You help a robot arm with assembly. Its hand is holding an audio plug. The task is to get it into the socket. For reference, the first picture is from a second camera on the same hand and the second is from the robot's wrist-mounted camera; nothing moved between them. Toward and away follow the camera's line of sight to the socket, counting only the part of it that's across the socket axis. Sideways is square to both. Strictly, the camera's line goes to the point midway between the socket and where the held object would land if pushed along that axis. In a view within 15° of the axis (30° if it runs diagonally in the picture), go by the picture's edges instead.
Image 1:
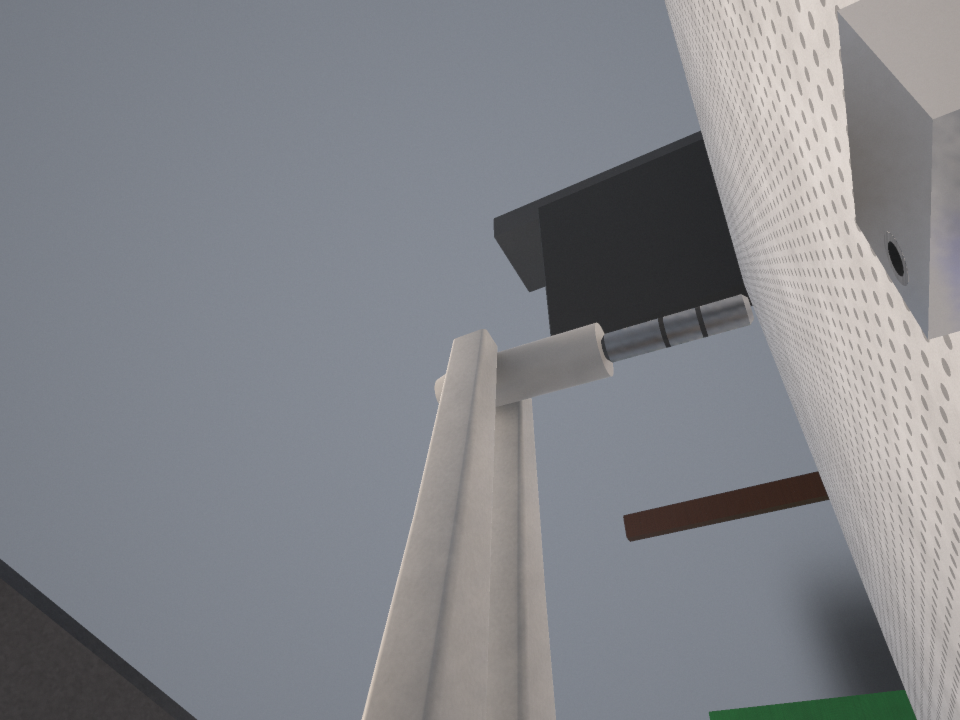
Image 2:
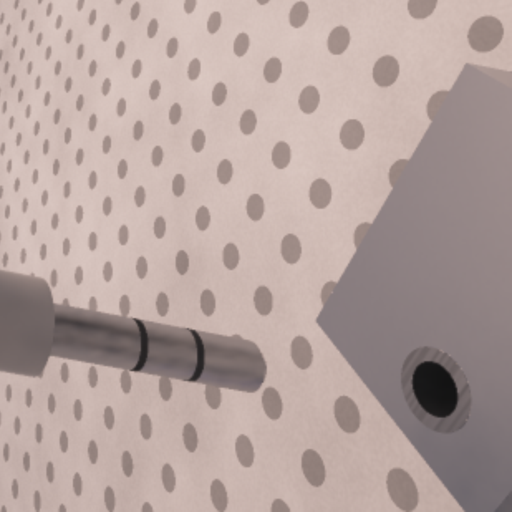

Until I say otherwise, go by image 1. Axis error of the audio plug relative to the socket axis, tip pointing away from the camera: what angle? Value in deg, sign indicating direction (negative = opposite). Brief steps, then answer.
If it were straight, the audio plug would be seen about 87° from end-on
It's seen about 88° from end-on
Its tail end leans 88 - 87 = 1° away from the camera, so its tip points toward the camera
Answer: -1
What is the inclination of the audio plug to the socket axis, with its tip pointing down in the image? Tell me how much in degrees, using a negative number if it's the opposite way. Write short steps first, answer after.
Tip at (750, 308)
50 mm back along its center line: (519, 373)
If it were straight, that would be at (520, 381)
The difference has a component of 8.6 px up in the image
At about 4.45 px/mm, that's 8.6 / 4.45 = 1.9 mm
Its tail end leans asin(1.9 / 50) = 2° that way, so its tip points down in the image
Answer: 2
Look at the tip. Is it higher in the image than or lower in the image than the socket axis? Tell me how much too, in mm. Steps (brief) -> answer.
Tip at (750, 308), socket at (895, 258)
Gap along the axis ≈ 25.8 mm
Pushed straight in, it lands at (896, 261)
Its miss has a component of 2.8 px down in the image
Scale that way ≈ 5.47 px/mm
Offset = 2.8 / 5.47 = 0.5 mm
Answer: 0.5 mm lower
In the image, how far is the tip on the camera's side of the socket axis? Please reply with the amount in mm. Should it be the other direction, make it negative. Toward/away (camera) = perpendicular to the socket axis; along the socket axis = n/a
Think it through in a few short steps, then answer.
Image 1: tip at (750, 308), socket at (895, 258)
Image 2: tip at (255, 367), socket at (434, 388)
Let g be the gap along the axis, d the offset away from image 1's camera, and s the offset downward in image 1
s ≈ 0.5 mm
In image 1 it looks 25.3 mm out along the axis: 0.97 g + 0.23 d = 25.3
In image 2 it looks 18.6 mm out along the axis: 0.71 g + 0.7 d - 0.08 s = 18.6
Solving: g = 26.0 mm, d = 0.2 mm
Answer: -0.2
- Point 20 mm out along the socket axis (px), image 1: (781, 295)
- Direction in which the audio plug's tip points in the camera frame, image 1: [0.89, -0.27, -0.36]
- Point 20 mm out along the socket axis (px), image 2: (297, 369)
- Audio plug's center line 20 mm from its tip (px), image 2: (110, 340)
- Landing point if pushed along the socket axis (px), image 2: (433, 393)
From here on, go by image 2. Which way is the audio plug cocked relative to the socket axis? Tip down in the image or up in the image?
Down
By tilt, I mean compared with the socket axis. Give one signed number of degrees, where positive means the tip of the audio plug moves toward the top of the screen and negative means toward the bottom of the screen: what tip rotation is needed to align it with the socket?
2
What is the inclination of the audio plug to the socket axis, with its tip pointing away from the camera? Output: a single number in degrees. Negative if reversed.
-1
